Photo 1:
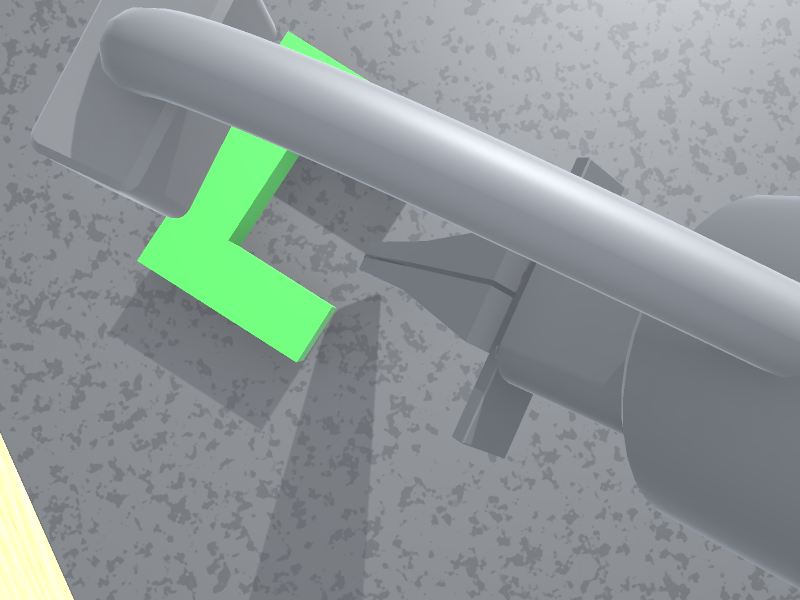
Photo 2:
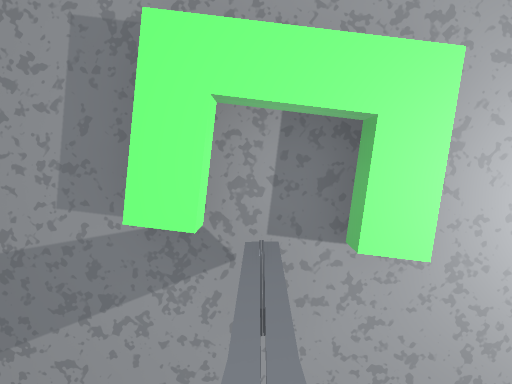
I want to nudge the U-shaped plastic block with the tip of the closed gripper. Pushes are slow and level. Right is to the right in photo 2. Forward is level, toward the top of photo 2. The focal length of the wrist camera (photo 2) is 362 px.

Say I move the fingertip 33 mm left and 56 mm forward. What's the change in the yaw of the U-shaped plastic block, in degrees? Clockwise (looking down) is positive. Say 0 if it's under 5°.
20

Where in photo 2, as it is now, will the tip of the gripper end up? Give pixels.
(180, 116)

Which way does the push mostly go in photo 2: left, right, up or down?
up

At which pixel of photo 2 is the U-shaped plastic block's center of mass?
(290, 120)

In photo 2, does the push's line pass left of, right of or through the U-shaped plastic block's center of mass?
Left of it

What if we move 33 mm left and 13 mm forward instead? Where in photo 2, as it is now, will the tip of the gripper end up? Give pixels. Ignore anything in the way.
(182, 222)

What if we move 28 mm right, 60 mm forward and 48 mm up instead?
(368, 78)
